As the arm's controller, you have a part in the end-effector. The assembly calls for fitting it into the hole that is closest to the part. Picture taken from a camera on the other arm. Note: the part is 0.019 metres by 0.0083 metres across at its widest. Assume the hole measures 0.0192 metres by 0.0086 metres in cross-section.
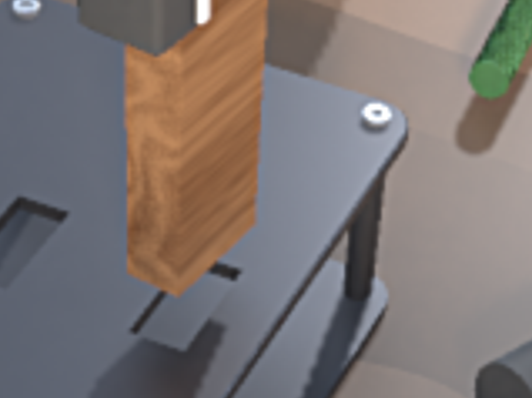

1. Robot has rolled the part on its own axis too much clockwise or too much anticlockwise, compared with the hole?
clockwise

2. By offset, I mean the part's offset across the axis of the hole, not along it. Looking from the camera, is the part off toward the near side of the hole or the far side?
Far side

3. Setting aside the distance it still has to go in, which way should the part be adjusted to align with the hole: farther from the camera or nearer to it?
Nearer
